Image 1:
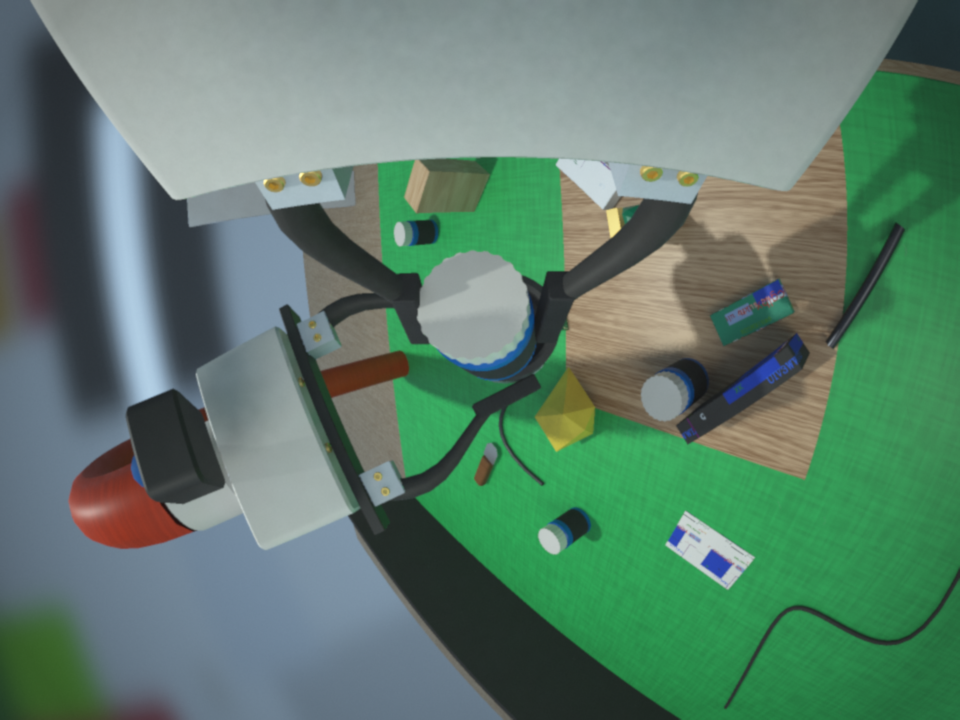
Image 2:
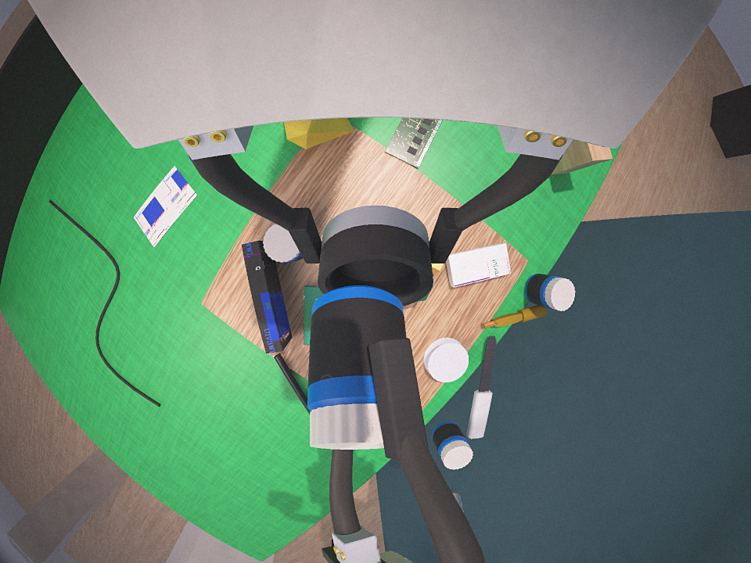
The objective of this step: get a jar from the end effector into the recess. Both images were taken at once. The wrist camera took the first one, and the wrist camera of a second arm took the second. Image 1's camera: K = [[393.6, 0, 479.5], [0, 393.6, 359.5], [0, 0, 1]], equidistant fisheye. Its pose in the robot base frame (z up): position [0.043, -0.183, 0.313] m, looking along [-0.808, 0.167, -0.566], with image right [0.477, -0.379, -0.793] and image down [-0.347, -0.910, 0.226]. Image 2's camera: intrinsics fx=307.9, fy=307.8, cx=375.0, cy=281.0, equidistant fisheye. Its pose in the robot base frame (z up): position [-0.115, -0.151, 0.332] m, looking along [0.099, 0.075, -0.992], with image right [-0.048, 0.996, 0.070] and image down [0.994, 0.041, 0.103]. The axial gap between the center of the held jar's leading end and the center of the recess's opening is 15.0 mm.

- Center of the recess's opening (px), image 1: (505, 323)
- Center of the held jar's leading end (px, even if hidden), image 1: (494, 339)
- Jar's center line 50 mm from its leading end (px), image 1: (474, 307)
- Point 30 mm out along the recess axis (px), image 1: (506, 305)
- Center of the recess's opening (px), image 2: (375, 286)
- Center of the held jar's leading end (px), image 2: (357, 307)
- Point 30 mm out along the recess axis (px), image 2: (375, 349)
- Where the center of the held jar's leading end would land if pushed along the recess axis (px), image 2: (358, 276)
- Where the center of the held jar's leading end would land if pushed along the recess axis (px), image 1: (495, 345)
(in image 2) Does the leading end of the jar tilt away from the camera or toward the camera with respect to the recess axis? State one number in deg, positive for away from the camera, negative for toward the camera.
6.0
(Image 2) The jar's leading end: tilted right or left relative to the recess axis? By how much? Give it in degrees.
Left, 2.6 degrees
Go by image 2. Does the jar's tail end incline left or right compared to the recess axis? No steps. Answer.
Right
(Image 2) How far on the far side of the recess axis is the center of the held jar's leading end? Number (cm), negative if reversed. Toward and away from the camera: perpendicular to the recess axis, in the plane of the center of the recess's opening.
-0.94
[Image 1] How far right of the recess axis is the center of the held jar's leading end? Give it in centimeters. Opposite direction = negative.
-0.52
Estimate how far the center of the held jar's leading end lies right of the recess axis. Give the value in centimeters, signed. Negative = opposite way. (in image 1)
-0.52
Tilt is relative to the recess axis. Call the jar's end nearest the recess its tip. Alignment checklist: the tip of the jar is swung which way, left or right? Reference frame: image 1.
right
